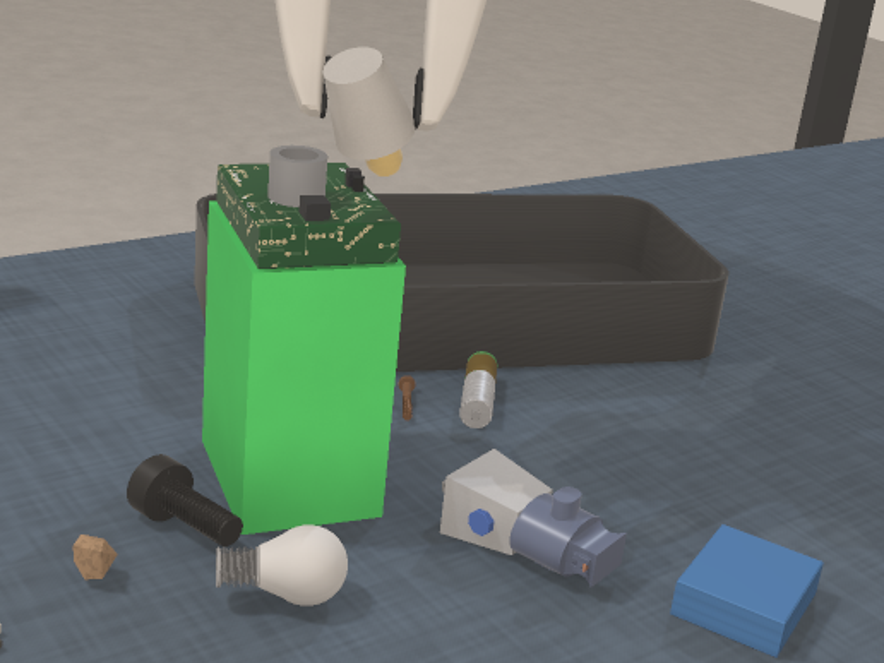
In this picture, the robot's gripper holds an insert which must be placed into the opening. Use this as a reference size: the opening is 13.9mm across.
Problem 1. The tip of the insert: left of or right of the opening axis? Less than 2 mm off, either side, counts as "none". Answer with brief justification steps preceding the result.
Tip at [387, 168], opening at [298, 154]
Gap along the axis ≈ 2.3 mm
Pushed straight in, it lands at [386, 174]
Its miss has a component of 89.2 px right
Scale that way ≈ 2.89 px/mm
Offset = 89.2 / 2.89 = 30.9 mm
Final answer: Right

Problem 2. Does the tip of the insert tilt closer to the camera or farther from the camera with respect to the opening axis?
Farther

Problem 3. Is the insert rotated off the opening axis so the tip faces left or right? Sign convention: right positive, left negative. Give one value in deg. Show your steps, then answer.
Tip at [387, 168]
30 mm back along its center line: [363, 98]
If it were straight, that would be at [394, 83]
The difference has a component of 30.1 px left
At about 3.02 px/mm, that's 30.1 / 3.02 = 10.0 mm
Its upper end leans asin(10.0 / 30) = 19° that way, so its tip points right
Final answer: +19

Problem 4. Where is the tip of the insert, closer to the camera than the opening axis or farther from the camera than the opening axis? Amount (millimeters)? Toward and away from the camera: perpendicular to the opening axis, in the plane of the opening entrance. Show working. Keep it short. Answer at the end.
Tip at [387, 168], opening at [298, 154]
Gap along the axis ≈ 2.3 mm
Pushed straight in, it lands at [386, 174]
Its miss has a component of 12.9 px closer to the camera
Scale that way ≈ 0.9 px/mm
Offset = 12.9 / 0.9 = 14.3 mm
Final answer: Closer, 14.3 mm
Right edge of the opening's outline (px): [318, 155]
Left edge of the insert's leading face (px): [374, 170]
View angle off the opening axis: 72 degrees
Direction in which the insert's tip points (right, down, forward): [0.20, 0.69, 0.70]
